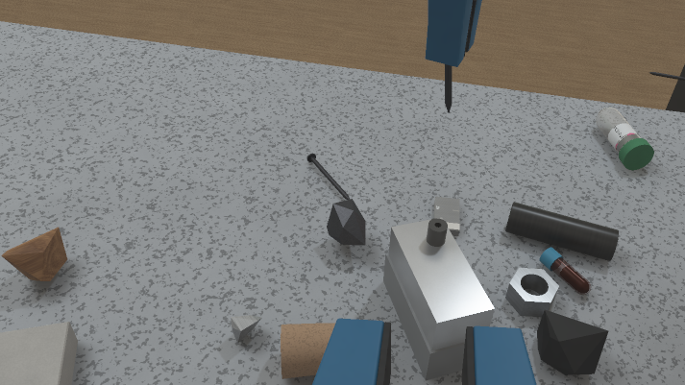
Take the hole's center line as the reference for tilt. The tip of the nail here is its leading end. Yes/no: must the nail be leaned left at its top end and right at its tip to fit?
no

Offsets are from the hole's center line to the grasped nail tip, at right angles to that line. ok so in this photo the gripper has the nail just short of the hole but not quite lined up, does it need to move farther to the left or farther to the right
farther to the right

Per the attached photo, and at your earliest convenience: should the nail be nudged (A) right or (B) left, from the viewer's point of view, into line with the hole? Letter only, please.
A

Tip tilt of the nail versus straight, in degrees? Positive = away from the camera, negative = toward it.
-6°
